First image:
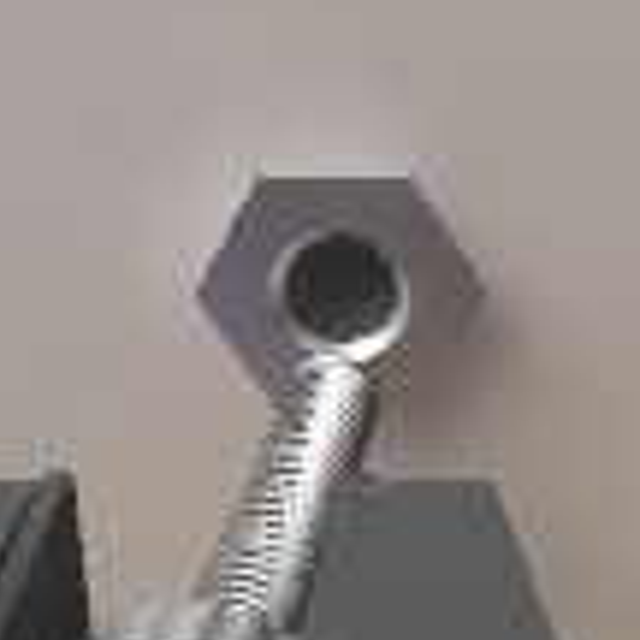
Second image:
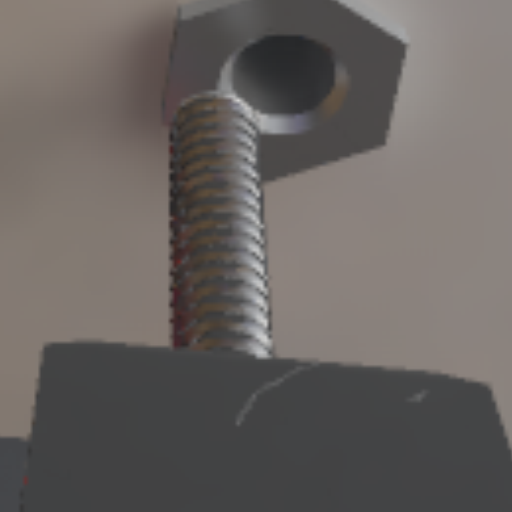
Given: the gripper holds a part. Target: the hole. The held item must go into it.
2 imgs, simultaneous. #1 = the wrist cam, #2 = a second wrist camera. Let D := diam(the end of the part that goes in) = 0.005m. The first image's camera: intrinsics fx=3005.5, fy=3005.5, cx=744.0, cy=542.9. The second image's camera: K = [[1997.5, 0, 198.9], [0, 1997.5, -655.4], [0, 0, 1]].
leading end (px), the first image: [336, 396]
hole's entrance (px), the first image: [339, 296]
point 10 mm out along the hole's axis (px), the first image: [314, 377]
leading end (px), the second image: [214, 124]
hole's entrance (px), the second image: [283, 84]
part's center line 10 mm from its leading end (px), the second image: [218, 263]
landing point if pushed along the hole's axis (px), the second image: [213, 77]
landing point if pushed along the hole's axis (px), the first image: [344, 367]

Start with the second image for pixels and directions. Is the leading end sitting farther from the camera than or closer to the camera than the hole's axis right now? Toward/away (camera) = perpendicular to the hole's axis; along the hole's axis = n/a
closer

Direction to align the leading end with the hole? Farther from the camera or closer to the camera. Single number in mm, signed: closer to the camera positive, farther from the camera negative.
-1
